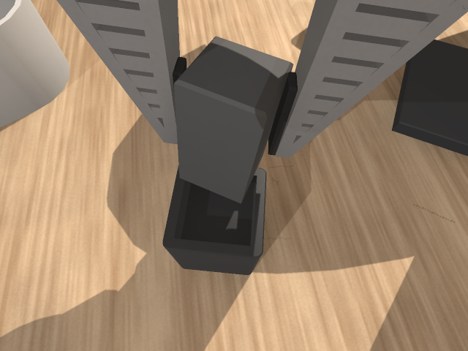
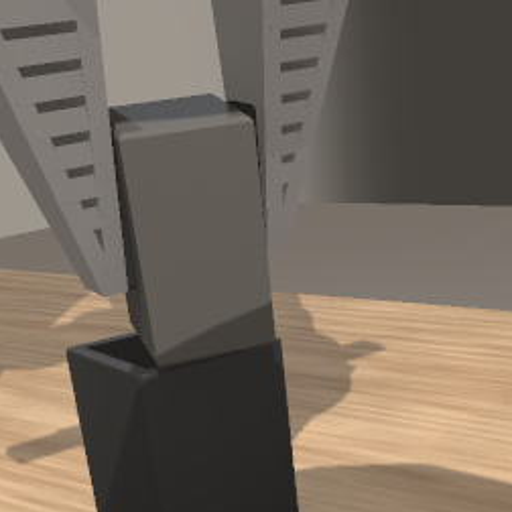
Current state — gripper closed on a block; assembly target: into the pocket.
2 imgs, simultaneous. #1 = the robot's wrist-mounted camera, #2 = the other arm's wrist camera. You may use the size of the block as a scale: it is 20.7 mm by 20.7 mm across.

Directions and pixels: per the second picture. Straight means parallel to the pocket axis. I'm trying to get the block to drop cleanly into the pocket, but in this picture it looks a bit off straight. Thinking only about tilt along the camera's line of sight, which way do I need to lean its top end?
Away from the camera
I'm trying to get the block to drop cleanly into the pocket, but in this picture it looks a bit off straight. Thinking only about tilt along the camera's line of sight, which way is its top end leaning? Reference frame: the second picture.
Toward the camera
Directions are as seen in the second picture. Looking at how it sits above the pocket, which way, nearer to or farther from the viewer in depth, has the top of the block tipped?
Toward the viewer
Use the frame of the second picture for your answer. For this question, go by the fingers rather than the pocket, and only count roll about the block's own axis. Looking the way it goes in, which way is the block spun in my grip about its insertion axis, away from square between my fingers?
Clockwise
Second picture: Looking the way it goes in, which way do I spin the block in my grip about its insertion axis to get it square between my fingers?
Counterclockwise
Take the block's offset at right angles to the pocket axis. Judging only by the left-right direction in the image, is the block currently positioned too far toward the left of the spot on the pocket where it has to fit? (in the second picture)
No
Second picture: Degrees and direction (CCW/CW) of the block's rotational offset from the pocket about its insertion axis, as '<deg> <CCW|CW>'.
17 CW
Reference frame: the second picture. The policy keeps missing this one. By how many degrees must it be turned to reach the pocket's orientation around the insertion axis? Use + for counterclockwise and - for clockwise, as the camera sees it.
17°
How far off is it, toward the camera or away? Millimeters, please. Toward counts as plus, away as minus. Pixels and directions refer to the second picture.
+10.7 mm
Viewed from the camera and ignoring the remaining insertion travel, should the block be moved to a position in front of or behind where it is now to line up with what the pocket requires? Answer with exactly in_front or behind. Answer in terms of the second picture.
behind
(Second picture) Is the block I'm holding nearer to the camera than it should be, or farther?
It's nearer than it should be.
